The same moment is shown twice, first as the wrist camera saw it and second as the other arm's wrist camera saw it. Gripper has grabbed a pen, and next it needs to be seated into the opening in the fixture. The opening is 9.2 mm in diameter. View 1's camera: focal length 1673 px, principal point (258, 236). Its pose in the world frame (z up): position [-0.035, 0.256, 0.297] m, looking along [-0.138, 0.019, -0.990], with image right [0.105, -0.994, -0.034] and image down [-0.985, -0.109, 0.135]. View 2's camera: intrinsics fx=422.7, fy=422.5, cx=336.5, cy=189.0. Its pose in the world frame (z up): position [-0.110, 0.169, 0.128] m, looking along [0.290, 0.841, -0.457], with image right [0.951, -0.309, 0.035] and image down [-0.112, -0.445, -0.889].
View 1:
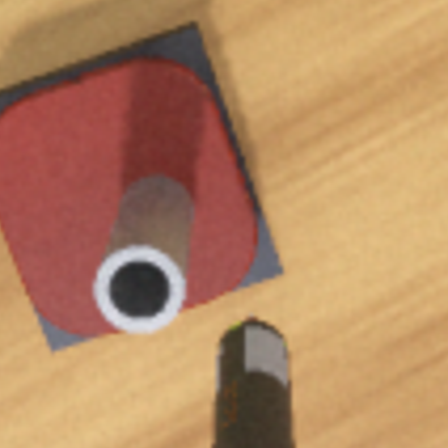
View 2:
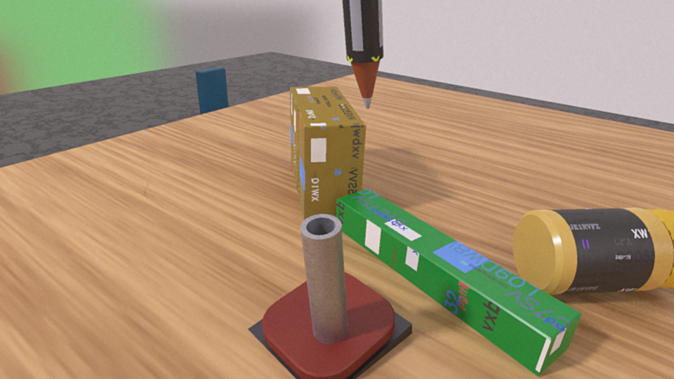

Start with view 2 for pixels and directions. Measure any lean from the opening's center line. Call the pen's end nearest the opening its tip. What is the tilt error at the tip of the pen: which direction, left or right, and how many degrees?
Right, 2°
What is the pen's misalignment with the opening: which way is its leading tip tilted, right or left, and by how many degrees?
Right, 2 degrees
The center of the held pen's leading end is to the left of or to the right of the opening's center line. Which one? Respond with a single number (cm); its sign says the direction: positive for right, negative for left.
1.45
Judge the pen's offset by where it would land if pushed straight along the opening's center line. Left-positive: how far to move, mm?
14.5 mm
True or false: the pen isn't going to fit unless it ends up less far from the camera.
False
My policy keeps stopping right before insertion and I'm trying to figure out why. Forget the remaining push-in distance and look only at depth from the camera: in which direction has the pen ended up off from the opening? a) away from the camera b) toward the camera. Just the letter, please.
b
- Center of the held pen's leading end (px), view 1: (252, 318)
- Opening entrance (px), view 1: (139, 290)
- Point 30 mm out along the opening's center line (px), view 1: (125, 355)
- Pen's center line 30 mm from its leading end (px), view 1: (253, 414)
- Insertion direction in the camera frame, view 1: [-0.01, -0.25, 0.97]
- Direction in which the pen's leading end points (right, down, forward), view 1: [-0.01, -0.29, 0.96]
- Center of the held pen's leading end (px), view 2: (367, 108)
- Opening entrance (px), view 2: (320, 226)
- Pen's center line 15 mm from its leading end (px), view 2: (364, 43)
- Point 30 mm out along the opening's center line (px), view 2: (312, 139)
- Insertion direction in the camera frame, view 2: [0.06, 0.85, 0.53]
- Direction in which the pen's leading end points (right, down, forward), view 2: [0.09, 0.84, 0.54]
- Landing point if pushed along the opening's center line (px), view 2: (370, 247)
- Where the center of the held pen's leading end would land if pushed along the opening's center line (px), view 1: (251, 231)
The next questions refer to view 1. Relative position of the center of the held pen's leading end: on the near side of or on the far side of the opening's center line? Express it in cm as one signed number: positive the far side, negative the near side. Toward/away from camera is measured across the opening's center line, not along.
-1.07
